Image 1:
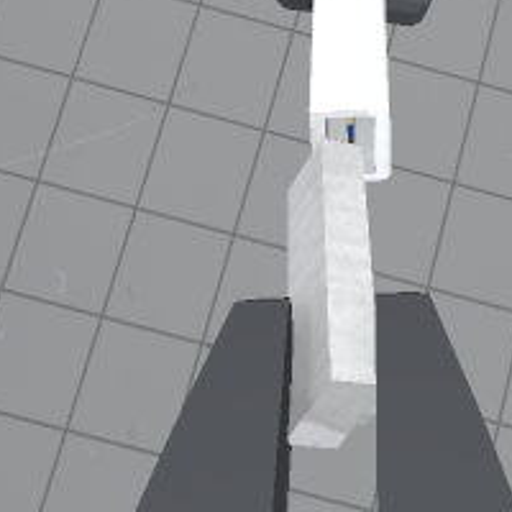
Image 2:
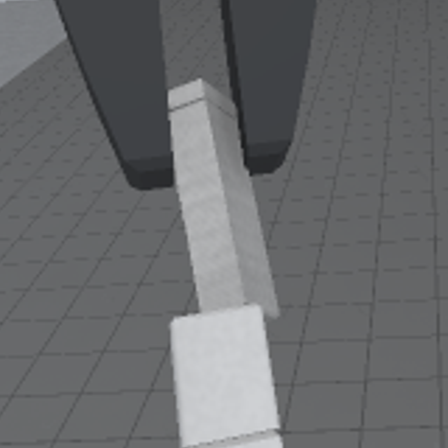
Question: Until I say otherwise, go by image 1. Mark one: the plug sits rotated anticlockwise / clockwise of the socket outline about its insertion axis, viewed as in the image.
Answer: clockwise
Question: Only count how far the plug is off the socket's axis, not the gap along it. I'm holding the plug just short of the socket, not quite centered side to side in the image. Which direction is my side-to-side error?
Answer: Leftward.
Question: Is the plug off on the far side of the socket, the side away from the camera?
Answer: Yes
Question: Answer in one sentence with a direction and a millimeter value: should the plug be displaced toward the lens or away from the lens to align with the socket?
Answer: It should be displaced 2.2 mm toward the lens.
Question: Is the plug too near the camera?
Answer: No
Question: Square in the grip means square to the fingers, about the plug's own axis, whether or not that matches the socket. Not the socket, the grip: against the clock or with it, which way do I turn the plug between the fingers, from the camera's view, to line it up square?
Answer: against
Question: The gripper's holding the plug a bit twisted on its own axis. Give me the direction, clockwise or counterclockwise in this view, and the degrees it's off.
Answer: Clockwise, 25.4°
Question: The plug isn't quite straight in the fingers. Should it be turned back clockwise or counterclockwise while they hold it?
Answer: It should be turned back counterclockwise, 25.4 degrees.
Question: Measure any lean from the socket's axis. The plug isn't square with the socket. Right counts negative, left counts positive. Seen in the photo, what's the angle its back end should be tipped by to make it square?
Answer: 3.3°
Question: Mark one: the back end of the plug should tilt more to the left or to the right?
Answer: left
